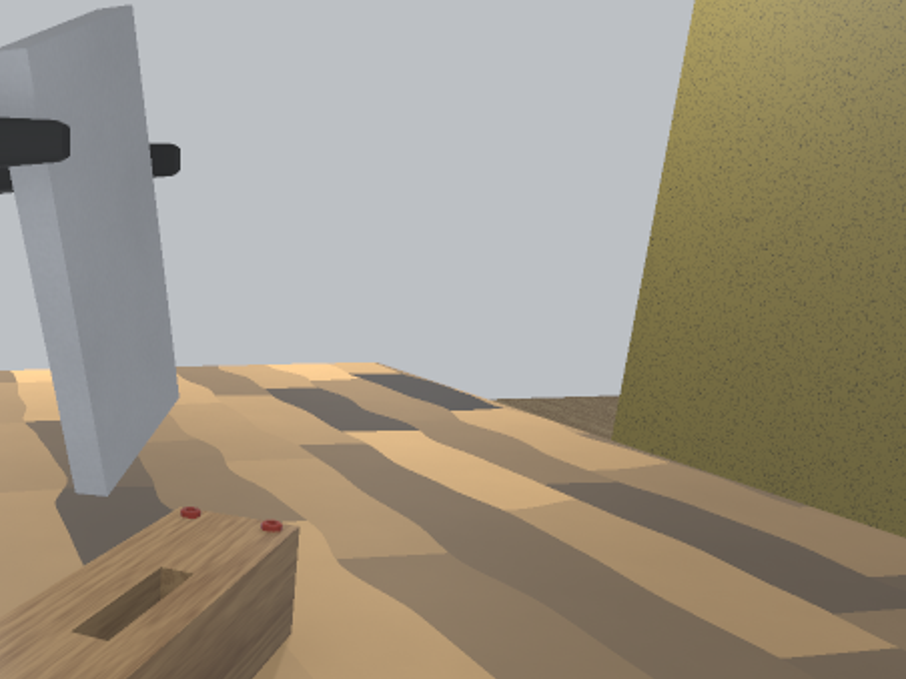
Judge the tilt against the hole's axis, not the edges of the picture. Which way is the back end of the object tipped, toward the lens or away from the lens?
Toward the lens

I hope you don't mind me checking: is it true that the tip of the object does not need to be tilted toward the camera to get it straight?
No

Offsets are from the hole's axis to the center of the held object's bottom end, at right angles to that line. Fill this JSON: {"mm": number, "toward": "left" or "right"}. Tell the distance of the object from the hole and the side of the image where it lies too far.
{"mm": 1.6, "toward": "left"}

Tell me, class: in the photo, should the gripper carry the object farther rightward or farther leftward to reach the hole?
It should carry it farther rightward.

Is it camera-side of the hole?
Yes.

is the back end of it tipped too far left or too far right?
left

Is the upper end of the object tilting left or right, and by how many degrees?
Left, 8 degrees

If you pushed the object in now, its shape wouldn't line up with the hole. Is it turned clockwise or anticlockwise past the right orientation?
It's turned anticlockwise past it.

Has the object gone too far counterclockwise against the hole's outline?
Yes

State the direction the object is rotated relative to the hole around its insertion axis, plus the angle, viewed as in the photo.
counterclockwise, 5°
